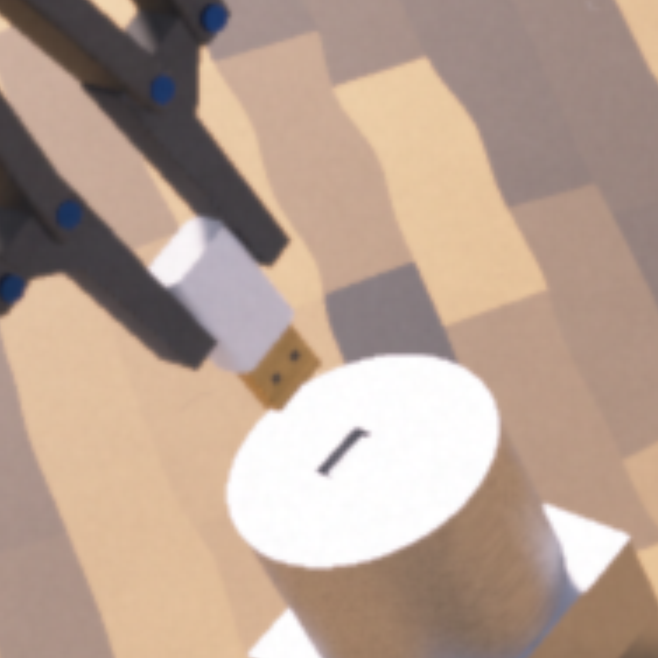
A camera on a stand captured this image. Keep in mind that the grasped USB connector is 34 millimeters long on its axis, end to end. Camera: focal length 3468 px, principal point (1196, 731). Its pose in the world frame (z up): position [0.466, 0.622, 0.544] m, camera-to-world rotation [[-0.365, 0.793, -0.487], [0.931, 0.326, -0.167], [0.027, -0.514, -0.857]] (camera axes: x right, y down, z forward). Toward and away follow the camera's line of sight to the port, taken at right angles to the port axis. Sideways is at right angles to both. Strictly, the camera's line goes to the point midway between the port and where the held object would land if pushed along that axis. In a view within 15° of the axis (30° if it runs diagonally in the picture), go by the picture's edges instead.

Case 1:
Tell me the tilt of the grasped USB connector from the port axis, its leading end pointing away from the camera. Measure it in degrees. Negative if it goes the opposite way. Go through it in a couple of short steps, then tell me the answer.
Leading end at (294, 387)
30 mm back along its center line: (197, 267)
If it were straight, that would be at (224, 263)
The difference has a component of 9.9 px away from the camera
At about 3.76 px/mm, that's 9.9 / 3.76 = 2.6 mm
Its tail end leans asin(2.6 / 30) = 5° that way, so its leading end points toward the camera
Answer: -5
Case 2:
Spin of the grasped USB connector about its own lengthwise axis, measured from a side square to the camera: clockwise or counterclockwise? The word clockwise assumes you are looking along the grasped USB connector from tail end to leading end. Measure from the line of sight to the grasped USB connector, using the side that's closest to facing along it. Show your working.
Across its leading end, its midline runs from (274, 412) to (315, 361)
Square to the camera, that would run from (266, 408) to (322, 365)
So it's rolled about 24° counterclockwise
Answer: counterclockwise
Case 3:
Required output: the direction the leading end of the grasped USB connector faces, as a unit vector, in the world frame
[-0.02, 0.39, -0.92]
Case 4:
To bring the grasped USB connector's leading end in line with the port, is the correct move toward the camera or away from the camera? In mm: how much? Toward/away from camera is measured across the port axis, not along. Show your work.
Leading end at (294, 387), port at (343, 452)
Gap along the axis ≈ 20.3 mm
Pushed straight in, it lands at (339, 465)
Its miss has a component of 10.3 px toward the camera
Scale that way ≈ 3.76 px/mm
Offset = 10.3 / 3.76 = 2.7 mm
Answer: away, 2.7 mm
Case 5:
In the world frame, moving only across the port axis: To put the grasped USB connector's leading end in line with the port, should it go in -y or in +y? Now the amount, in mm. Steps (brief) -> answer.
Move right ≈ 1.8 mm, along [-0.78, 0.61, 0.12]
Move away from the camera ≈ 2.7 mm, along [-0.62, -0.75, -0.22]
y: 1.8 × 0.61 + 2.7 × -0.75 = -0.9 mm
Answer: -y, 0.9 mm
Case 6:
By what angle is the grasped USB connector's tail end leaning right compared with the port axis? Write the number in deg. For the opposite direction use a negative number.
-8
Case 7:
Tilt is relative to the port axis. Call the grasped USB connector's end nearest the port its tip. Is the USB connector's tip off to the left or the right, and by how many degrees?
The right, 8°
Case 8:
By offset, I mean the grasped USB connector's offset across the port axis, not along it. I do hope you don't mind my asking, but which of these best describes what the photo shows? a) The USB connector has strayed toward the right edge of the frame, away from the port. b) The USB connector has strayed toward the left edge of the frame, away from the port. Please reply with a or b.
b
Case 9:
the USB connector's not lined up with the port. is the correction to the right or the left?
to the right
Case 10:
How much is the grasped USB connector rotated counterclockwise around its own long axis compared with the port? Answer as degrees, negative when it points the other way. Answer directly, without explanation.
0
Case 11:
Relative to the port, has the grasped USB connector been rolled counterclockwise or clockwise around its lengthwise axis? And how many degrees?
0°
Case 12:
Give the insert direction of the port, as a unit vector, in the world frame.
[0.04, 0.24, -0.97]
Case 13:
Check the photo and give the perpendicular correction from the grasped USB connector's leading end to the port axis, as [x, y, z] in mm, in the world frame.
[-3.1, -1.0, -0.4]
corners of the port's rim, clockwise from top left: (354, 424), (374, 431), (331, 480), (311, 472)
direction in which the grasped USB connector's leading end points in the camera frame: [0.35, 0.59, 0.73]
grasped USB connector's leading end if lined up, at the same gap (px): (299, 373)
